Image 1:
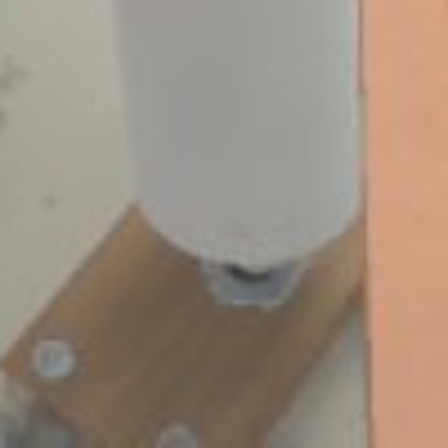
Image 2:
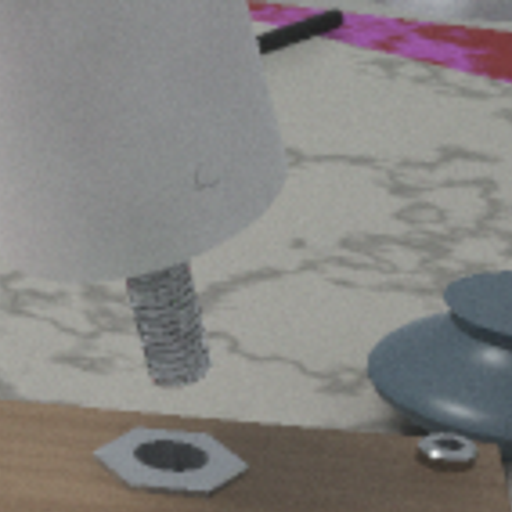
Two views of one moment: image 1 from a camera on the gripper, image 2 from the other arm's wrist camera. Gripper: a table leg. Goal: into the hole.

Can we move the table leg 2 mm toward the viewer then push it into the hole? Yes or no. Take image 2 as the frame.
No. Tilt the table leg's top 18° to the right and 12° away from the viewer, pivoting on its tip. Then make that move, and slide it straight in.

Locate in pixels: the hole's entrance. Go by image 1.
(251, 257)

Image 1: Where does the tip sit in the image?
(258, 254)

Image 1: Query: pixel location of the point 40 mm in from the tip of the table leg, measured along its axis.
(238, 45)

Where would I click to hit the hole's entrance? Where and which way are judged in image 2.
(171, 455)

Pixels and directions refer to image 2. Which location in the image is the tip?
(181, 371)

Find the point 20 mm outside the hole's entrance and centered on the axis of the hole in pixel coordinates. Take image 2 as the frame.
(199, 250)

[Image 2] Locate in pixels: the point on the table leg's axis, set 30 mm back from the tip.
(109, 79)

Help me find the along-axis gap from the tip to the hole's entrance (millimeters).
8 mm

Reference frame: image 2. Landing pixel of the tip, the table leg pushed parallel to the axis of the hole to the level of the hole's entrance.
(171, 447)

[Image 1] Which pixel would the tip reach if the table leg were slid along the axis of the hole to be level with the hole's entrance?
(263, 265)
